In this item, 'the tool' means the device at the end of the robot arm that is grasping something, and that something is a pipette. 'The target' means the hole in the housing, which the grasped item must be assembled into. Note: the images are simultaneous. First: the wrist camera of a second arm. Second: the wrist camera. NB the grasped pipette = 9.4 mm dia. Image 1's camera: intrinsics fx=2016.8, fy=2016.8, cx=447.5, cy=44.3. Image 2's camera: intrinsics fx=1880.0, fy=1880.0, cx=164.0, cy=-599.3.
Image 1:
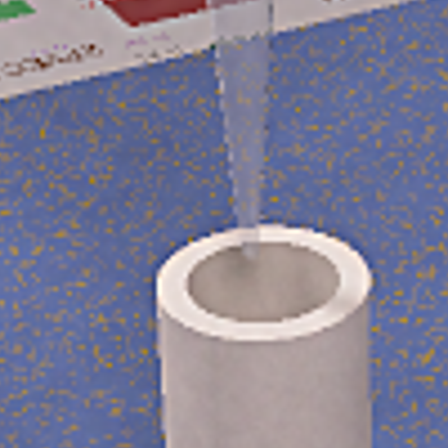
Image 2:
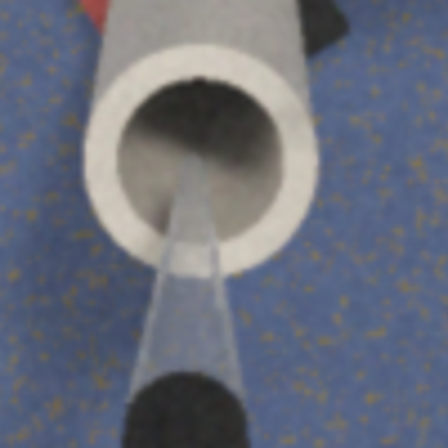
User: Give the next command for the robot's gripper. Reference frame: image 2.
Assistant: It's lined up and straight, so guide it straight in.
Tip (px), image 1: [250, 253]
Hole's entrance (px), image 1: [263, 280]
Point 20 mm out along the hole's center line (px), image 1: [258, 122]
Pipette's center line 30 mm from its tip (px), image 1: [241, 7]
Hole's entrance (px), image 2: [200, 161]
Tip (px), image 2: [193, 164]
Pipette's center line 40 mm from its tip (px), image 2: [187, 371]
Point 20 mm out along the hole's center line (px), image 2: [198, 250]
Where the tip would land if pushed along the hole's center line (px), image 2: [194, 148]
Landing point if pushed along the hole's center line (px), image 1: [251, 283]
